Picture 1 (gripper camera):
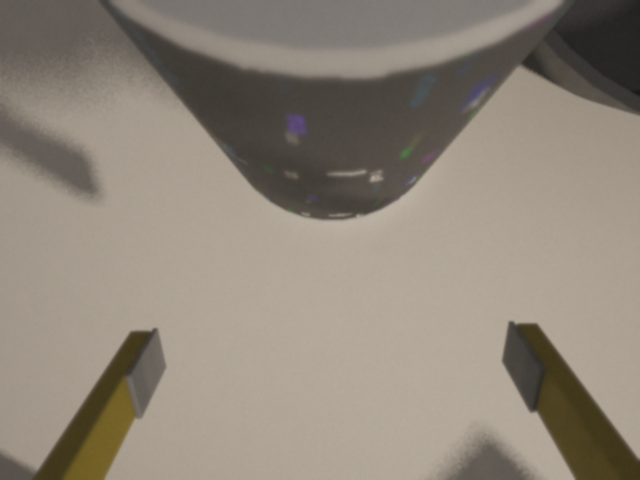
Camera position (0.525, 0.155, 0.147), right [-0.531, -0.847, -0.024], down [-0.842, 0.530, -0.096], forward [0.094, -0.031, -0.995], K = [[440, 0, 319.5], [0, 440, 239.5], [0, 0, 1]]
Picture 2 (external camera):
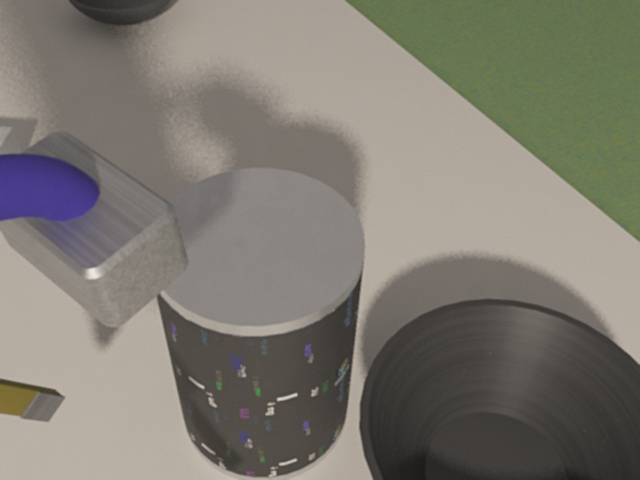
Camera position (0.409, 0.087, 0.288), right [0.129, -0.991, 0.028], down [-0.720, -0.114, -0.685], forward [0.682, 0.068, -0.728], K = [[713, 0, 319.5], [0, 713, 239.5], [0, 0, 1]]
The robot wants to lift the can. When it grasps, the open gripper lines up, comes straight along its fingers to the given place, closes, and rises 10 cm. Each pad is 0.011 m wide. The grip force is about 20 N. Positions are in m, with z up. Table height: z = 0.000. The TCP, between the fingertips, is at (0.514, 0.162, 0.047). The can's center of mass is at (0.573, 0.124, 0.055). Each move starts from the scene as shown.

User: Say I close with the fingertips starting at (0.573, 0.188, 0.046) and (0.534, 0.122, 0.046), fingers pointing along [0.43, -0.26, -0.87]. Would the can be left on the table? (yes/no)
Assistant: yes

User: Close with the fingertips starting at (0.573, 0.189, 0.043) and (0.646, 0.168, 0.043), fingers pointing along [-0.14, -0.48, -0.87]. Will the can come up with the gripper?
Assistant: No.

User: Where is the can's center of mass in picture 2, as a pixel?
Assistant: (262, 333)

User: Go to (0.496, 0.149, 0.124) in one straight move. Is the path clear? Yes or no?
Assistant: Yes
